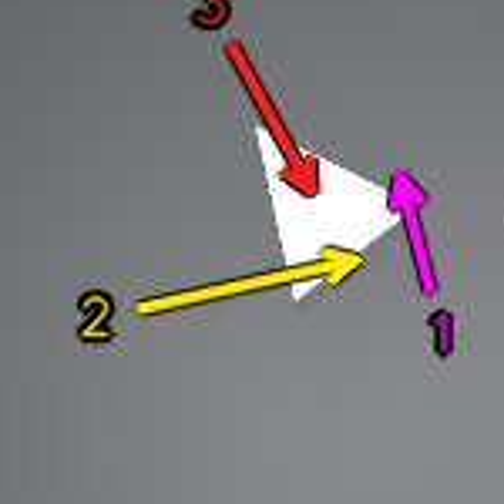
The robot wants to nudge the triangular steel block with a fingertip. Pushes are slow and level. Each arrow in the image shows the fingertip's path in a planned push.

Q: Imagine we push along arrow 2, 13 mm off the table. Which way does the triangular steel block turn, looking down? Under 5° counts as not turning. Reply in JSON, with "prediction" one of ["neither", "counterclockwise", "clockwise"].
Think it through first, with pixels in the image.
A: The push goes from (141, 308) to (355, 260).
In the image, it goes mostly right.
The center of mass is at (324, 219).
The push's line passes below the center of mass.
Pushing right, below the center of mass, turns it counterclockwise.
Answer: {"prediction": "counterclockwise"}
